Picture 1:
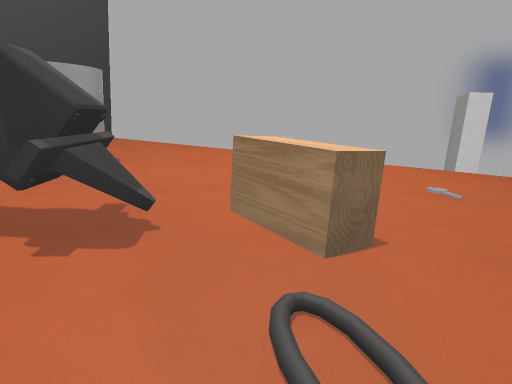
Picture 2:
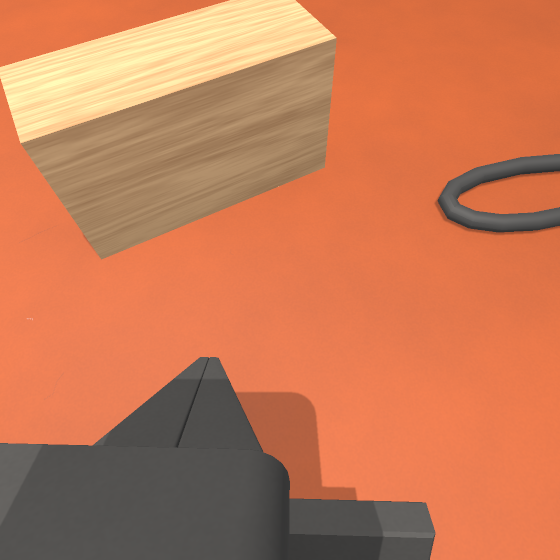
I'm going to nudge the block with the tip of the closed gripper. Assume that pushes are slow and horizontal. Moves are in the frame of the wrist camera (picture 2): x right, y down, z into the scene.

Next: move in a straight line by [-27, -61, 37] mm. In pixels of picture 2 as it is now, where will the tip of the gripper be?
[151, 176]

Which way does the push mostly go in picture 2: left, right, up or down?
up

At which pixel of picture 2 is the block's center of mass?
[188, 126]

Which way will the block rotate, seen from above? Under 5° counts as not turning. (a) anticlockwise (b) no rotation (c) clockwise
c
